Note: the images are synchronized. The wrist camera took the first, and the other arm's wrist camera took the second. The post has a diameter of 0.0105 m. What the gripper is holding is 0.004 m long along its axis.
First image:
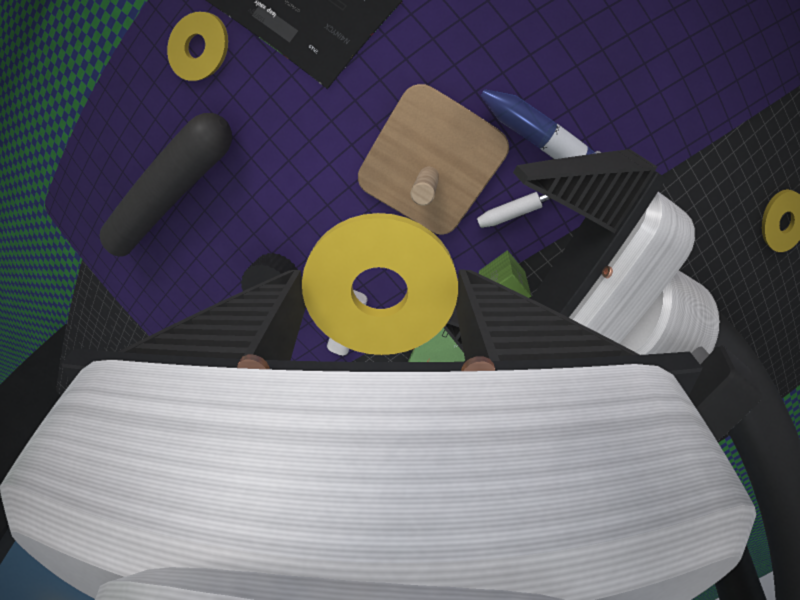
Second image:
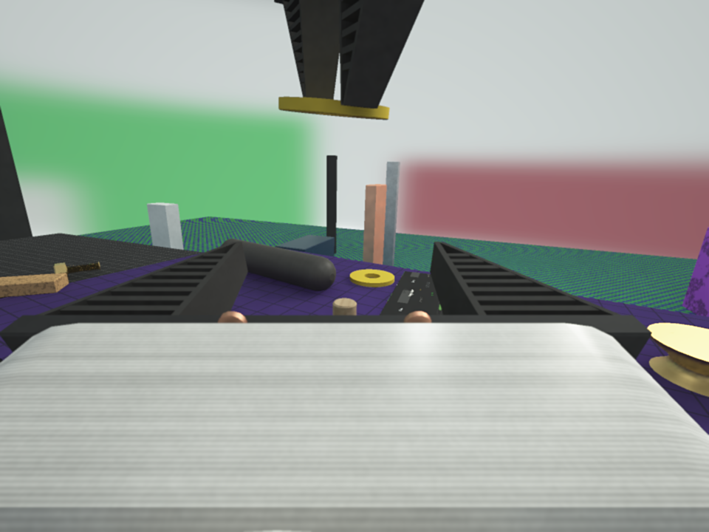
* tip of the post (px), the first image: [422, 194]
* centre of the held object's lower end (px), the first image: [380, 285]
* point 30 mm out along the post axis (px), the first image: [414, 216]
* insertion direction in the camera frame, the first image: [0.15, -0.51, 0.85]
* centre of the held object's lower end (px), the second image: [334, 115]
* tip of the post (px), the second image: [344, 302]
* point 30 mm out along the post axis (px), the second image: [346, 234]
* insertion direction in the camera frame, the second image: [-0.03, 0.96, 0.27]
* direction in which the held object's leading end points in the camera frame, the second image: [-0.08, 0.91, 0.40]
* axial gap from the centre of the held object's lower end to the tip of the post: 75.8 mm
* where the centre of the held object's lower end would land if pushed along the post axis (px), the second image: [332, 300]
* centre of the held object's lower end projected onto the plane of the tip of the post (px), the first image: [413, 203]
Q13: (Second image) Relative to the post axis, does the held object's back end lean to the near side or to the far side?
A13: near side
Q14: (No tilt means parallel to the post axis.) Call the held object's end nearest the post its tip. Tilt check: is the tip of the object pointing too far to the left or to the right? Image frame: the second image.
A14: left
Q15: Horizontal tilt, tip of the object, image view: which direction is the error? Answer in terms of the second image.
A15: Left
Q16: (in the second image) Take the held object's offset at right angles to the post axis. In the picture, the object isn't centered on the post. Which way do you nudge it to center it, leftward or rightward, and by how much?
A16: Rightward, 5.3 mm
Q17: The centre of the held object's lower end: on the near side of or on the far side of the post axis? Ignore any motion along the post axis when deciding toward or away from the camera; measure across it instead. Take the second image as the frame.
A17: far side
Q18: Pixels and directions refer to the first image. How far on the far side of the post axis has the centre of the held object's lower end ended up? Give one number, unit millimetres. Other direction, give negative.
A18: 5.3
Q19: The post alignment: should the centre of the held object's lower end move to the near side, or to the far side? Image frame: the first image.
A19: near side
